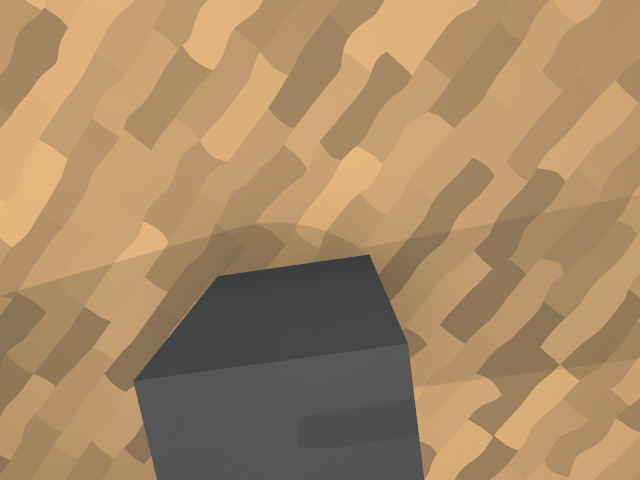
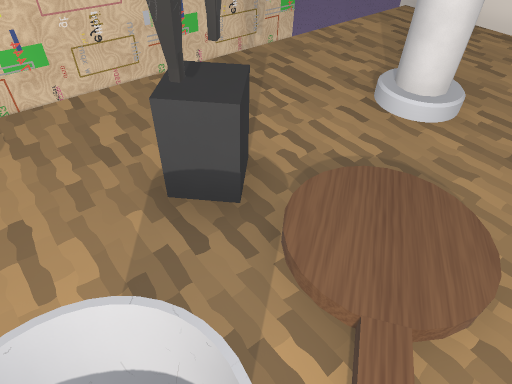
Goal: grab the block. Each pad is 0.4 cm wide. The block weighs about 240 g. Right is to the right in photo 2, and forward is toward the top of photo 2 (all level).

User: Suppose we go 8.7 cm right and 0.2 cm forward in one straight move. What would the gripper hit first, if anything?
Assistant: Nothing
